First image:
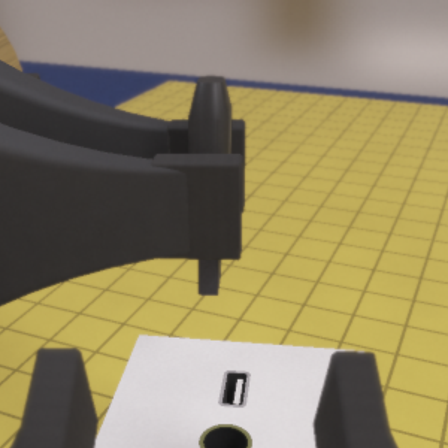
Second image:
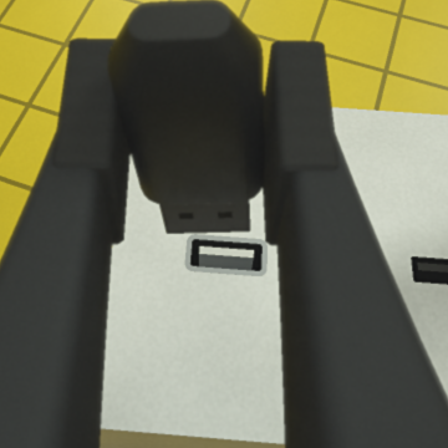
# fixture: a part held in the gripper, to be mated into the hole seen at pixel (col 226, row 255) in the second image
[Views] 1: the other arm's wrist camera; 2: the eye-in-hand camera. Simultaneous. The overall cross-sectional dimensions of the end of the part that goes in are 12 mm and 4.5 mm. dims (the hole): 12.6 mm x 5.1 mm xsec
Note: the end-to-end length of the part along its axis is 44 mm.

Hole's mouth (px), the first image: (234, 388)
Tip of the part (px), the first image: (210, 284)
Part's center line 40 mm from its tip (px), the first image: (211, 98)
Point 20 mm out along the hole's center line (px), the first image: (236, 321)
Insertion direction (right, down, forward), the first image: [0.01, 0.81, 0.58]
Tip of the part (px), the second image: (208, 219)
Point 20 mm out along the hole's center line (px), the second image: (231, 202)
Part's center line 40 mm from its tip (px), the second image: (182, 42)
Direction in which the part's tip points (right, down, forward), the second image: [0.07, 0.63, 0.77]
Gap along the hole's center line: 27.3 mm
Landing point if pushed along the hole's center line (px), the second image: (205, 289)
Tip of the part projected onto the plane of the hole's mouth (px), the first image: (211, 378)
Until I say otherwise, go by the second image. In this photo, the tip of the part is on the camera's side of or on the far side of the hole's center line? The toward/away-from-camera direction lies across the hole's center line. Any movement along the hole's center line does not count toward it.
Camera's side
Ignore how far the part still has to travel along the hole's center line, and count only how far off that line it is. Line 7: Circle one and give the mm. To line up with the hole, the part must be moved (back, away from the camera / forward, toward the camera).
Back, away from the camera, 6.5 mm
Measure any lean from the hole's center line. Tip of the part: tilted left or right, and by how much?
Right by 5°
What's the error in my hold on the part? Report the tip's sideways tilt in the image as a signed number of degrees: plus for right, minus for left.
5°
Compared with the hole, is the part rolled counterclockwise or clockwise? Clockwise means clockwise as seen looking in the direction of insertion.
Counterclockwise
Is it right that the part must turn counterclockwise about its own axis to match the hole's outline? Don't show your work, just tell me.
No
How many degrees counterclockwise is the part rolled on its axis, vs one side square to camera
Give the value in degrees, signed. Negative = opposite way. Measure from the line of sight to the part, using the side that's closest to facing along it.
-8
